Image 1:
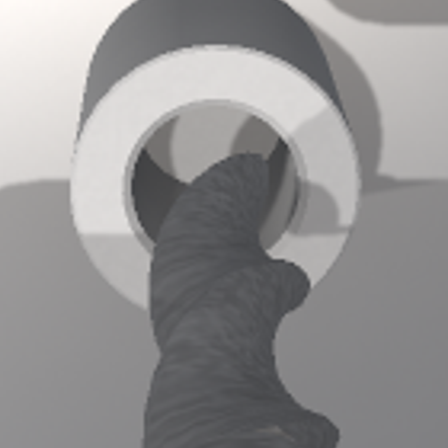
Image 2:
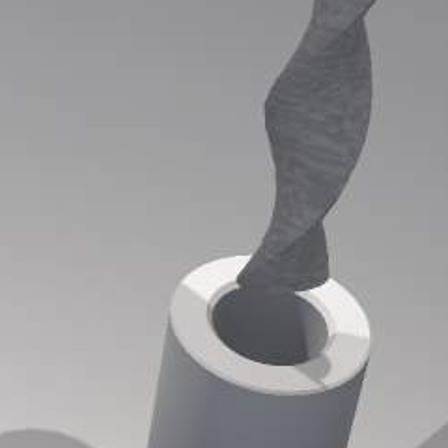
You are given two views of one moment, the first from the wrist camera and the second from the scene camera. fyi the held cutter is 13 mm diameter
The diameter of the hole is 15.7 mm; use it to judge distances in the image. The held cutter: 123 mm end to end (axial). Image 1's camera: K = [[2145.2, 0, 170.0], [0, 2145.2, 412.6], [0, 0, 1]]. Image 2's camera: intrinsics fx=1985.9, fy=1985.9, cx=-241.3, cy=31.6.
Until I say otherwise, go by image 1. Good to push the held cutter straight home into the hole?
Yes. It's lined up and straight, so slide it straight in.
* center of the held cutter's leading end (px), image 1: (223, 215)
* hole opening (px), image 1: (215, 190)
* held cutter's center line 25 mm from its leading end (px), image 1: (230, 302)
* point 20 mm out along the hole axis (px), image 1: (220, 253)
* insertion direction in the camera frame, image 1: [0.00, -0.36, 0.93]
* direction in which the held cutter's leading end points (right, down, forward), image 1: [0.00, -0.36, 0.93]
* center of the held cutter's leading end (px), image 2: (282, 278)
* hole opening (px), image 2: (270, 320)
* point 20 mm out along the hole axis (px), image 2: (293, 209)
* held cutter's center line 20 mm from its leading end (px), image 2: (306, 163)
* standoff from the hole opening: 8.2 mm
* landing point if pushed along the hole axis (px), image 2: (273, 322)
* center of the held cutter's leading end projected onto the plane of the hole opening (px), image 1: (221, 191)
